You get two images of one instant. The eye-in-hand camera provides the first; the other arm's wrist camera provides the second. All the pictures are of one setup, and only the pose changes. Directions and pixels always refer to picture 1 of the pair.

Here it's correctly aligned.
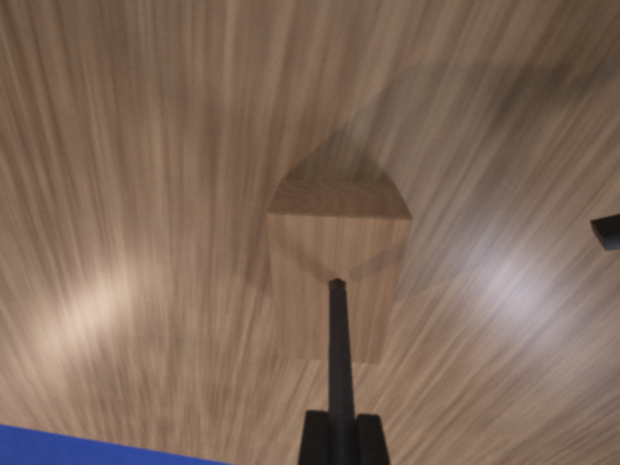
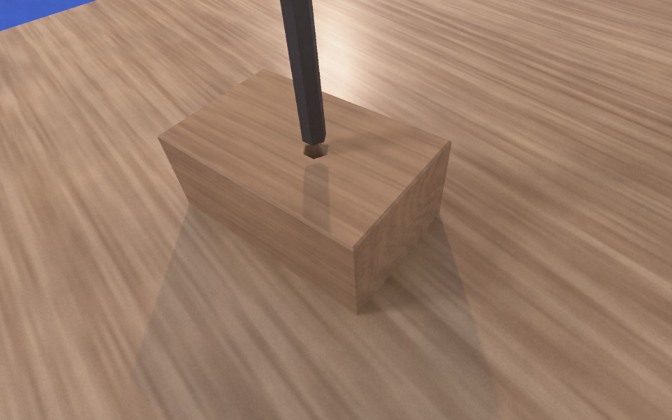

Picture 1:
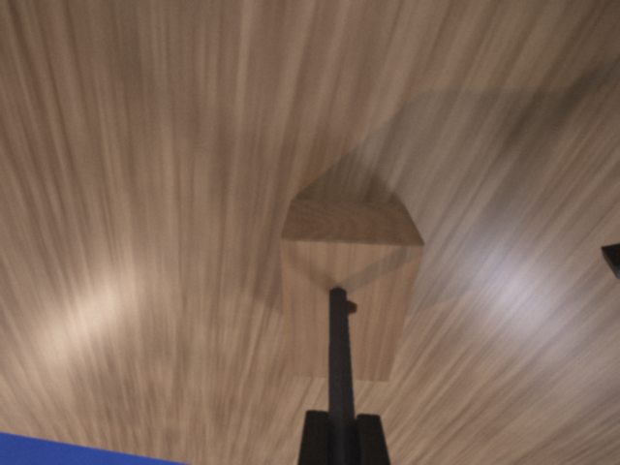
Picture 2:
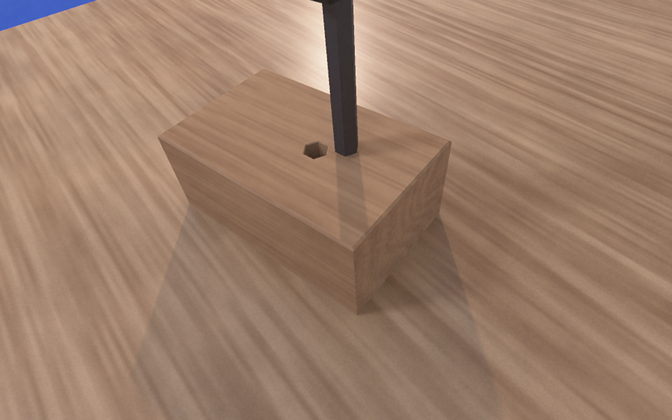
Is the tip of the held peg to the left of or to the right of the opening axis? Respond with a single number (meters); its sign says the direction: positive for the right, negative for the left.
-0.0046
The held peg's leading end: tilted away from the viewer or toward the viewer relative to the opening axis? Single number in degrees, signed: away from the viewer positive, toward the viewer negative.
0
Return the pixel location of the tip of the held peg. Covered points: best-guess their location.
(337, 294)
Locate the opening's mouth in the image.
(348, 308)

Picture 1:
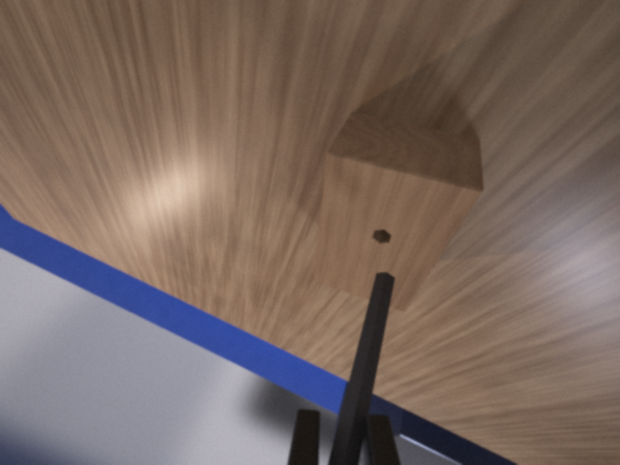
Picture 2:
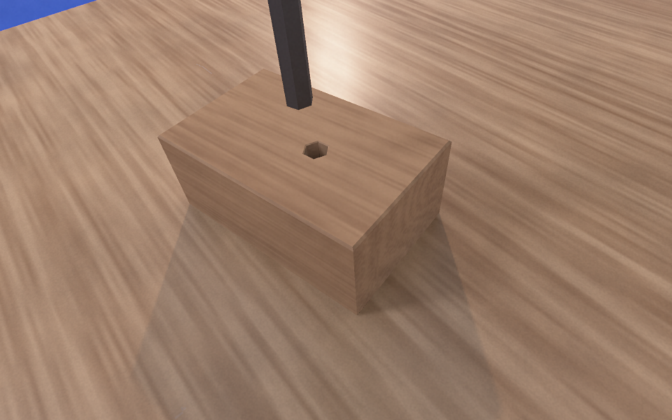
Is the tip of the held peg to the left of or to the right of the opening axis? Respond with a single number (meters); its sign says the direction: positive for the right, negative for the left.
0.0055
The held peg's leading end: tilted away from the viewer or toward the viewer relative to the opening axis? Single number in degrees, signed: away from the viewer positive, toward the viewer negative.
0
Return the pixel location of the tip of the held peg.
(384, 278)
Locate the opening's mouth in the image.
(381, 236)

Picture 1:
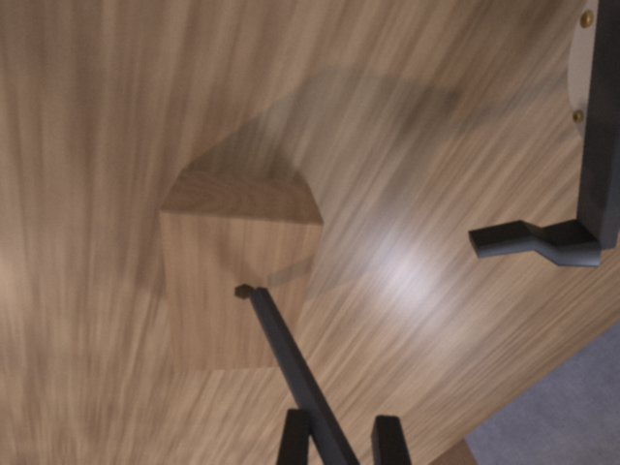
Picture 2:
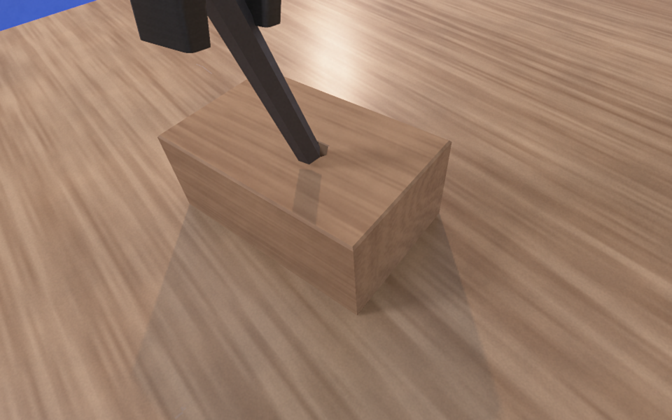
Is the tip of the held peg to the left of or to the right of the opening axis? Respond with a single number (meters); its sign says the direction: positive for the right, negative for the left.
0.0058
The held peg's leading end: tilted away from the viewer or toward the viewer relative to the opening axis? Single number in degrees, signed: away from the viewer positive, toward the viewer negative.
-2
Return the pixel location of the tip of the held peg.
(258, 294)
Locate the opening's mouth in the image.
(244, 292)
